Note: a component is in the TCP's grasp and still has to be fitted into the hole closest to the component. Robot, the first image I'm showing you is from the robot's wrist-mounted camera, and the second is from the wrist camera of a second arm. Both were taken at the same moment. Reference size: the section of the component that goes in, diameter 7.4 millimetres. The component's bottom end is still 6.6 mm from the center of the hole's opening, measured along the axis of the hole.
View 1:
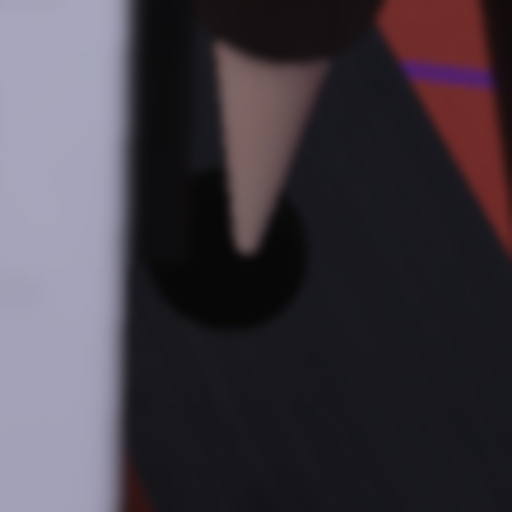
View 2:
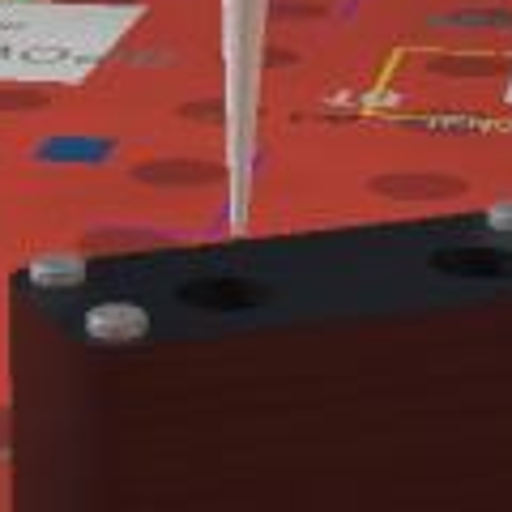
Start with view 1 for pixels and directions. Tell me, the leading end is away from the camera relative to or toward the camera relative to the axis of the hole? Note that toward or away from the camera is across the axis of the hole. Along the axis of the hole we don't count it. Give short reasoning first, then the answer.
View 1: leading end at (247,240), hole at (226,248)
View 2: leading end at (238,233), hole at (224,293)
Let g be the gap along the axis, d the offset away from view 1's camera, and s the offset to the right in view 1
s ≈ 1.3 mm
In view 1 it looks 0.7 mm out along the axis: 0.27 g + 0.96 d - 0.01 s = 0.7
In view 2 it looks 6.6 mm out along the axis: 0.95 g + 0.07 d + 0.32 s = 6.6
Solving: g = 6.6 mm, d = -1.1 mm
Answer: Toward

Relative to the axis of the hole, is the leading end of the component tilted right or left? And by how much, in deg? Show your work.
Leading end at (247,240)
30 mm back along its center line: (267,90)
If it were straight, that would be at (268,92)
The difference has a component of 1.4 px left
At about 18.09 px/mm, that's 1.4 / 18.09 = 0.1 mm
Its tail end leans asin(0.1 / 30) = 0° that way
Answer: 0°

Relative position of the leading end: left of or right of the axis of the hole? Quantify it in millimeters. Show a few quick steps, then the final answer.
Leading end at (247,240), hole at (226,248)
Gap along the axis ≈ 6.6 mm
Pushed straight in, it lands at (243,267)
Its miss has a component of 19.5 px right
Scale that way ≈ 14.78 px/mm
Offset = 19.5 / 14.78 = 1.3 mm
Answer: Right, 1.3 mm
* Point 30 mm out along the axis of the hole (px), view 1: (243,107)
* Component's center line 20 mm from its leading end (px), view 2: (243,54)
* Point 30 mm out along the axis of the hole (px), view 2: (231,26)
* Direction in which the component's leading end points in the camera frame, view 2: [0.04, 0.92, 0.38]
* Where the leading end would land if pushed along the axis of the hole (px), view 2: (237,290)
